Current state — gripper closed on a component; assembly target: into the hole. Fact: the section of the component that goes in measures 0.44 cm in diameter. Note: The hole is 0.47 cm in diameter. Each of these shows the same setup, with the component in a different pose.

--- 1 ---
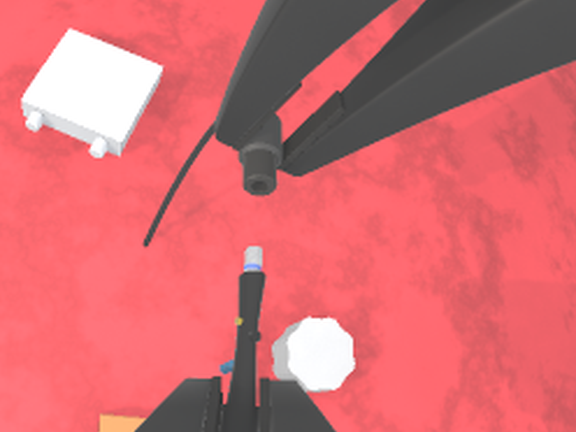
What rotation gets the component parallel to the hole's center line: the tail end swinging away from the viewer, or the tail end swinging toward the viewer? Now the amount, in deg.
0.3 deg toward

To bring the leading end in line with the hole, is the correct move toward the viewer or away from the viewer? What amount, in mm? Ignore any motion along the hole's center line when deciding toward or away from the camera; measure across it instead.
5.2 mm toward
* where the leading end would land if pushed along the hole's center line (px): (255,198)

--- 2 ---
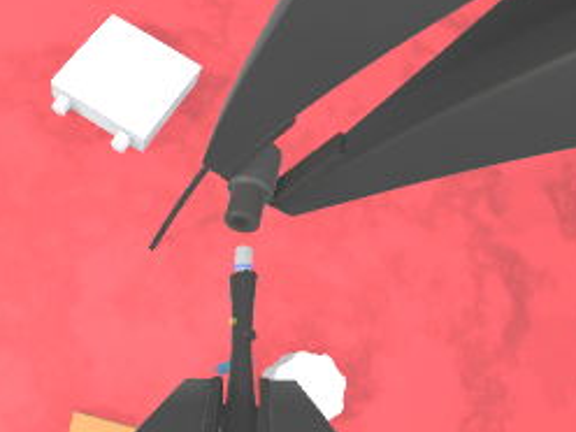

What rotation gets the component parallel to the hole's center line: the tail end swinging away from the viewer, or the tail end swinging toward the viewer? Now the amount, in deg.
2.4 deg away

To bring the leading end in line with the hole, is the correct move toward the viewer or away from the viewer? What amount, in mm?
8.2 mm toward
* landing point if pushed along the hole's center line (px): (245,242)

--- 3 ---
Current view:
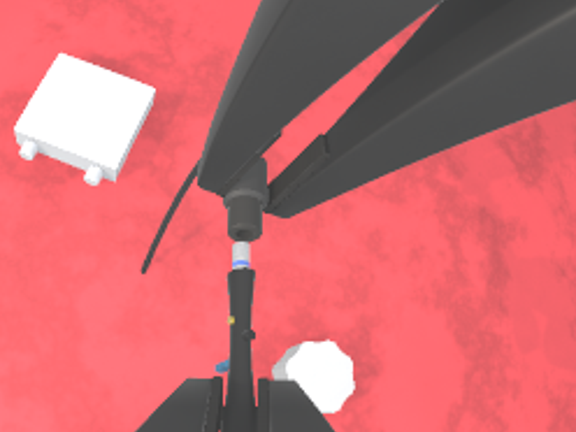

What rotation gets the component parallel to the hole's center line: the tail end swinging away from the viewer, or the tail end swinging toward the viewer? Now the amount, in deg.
2.4 deg toward

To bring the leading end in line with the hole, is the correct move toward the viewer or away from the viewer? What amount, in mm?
2.3 mm away
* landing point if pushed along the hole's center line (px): (241,229)

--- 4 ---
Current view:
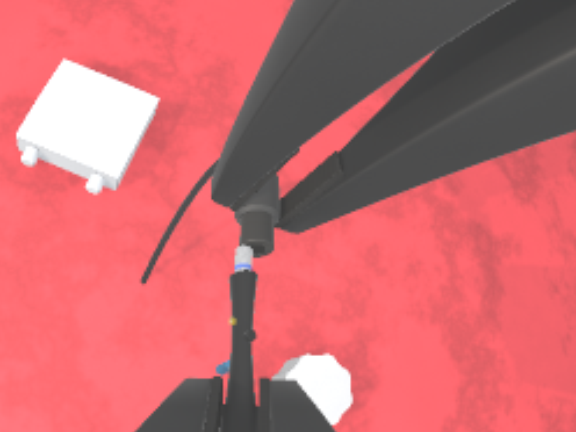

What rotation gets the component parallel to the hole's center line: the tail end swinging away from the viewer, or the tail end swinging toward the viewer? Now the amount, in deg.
0.0 deg

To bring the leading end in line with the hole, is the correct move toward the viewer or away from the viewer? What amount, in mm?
2.5 mm away
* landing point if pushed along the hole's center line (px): (244,244)

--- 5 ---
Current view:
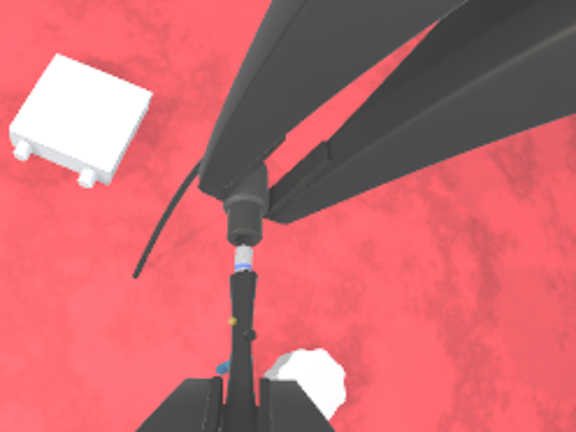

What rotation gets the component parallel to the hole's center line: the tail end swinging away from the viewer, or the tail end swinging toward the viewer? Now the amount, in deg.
0.0 deg

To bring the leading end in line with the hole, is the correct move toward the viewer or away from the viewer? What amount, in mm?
0.0 mm
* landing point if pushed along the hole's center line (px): (244,239)

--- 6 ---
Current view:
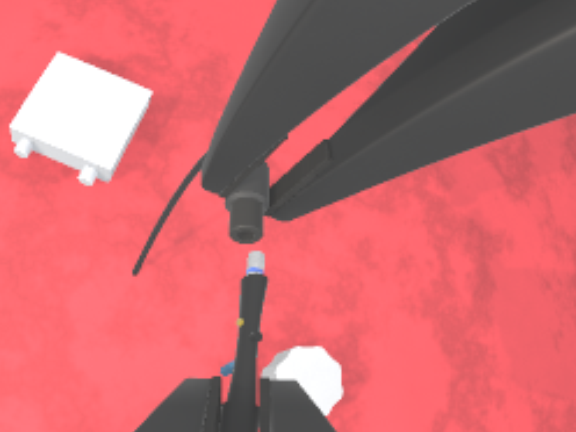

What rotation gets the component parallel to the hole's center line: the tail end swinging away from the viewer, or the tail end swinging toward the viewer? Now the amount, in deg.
3.8 deg away

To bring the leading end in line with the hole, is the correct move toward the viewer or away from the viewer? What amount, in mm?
0.9 mm toward
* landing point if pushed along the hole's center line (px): (257,238)

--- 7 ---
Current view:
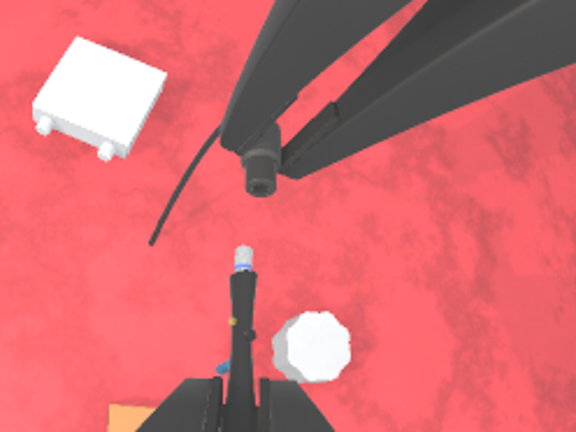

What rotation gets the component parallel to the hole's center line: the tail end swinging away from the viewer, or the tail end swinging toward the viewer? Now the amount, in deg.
0.0 deg

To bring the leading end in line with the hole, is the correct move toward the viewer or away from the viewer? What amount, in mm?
5.4 mm away
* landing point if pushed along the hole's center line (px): (246,177)

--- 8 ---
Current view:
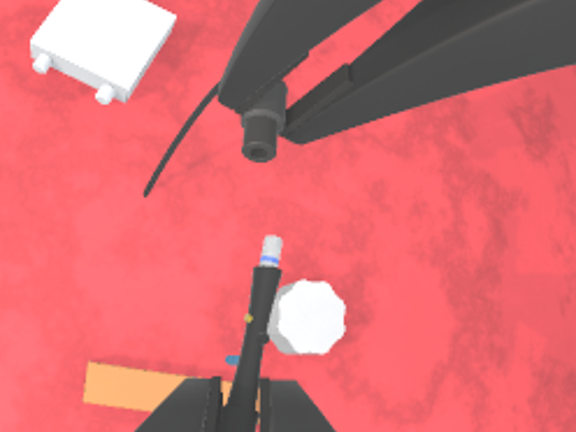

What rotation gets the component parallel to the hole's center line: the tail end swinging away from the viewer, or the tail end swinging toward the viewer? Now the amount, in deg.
7.2 deg toward

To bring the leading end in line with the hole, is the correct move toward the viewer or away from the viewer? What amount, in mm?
1.7 mm toward
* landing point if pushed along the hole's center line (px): (280,159)
